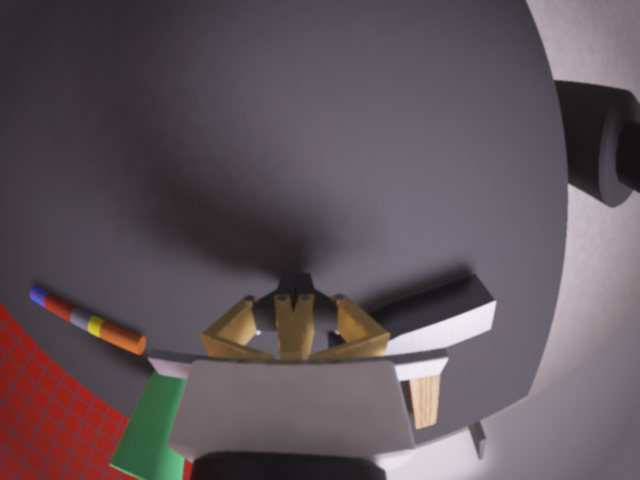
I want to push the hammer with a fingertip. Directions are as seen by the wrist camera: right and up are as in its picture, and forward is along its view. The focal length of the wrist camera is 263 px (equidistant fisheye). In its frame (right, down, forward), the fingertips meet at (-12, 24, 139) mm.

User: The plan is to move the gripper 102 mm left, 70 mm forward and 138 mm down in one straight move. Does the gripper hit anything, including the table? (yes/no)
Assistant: yes

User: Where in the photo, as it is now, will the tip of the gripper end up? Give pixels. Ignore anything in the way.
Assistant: (205, 403)
